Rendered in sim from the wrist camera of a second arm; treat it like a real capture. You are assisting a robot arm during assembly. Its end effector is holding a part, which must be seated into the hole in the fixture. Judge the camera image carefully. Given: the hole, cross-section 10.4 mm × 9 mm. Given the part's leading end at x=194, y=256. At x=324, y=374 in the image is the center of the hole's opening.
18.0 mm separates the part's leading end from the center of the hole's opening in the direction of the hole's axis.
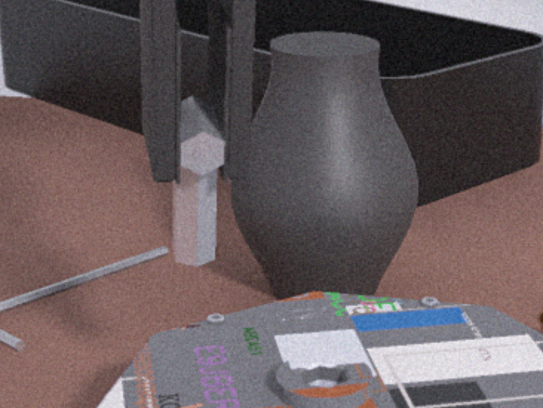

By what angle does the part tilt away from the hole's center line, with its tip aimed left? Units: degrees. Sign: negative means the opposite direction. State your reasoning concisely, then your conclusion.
Tip at x=194, y=256
30 mm back along its center line: x=195, y=131
If it were straight, that would be at x=188, y=120
The difference has a component of 8.0 px right
At about 4.99 px/mm, that's 8.0 / 4.99 = 1.6 mm
Its upper end leans asin(1.6 / 30) = 3° that way, so its tip points left
Answer: 3

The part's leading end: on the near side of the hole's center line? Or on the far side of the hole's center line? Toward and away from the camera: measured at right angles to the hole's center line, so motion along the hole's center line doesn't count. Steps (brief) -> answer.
Tip at x=194, y=256, hole at x=324, y=374
Gap along the axis ≈ 18.0 mm
Pushed straight in, it lands at x=197, y=332
Its miss has a component of 45.3 px to the far side
Scale that way ≈ 2.11 px/mm
Offset = 45.3 / 2.11 = 21.5 mm
Answer: far side

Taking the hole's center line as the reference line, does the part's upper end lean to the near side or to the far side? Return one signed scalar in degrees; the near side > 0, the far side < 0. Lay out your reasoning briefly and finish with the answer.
If it were straight, the part would be seen about 68° from end-on
It's seen about 57° from end-on
Its upper end leans 68 - 57 = 11° to the near side, so its tip points to the far side
Answer: 11

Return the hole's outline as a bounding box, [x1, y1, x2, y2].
[301, 363, 347, 385]

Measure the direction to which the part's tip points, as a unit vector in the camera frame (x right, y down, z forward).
[-0.09, 0.83, 0.56]
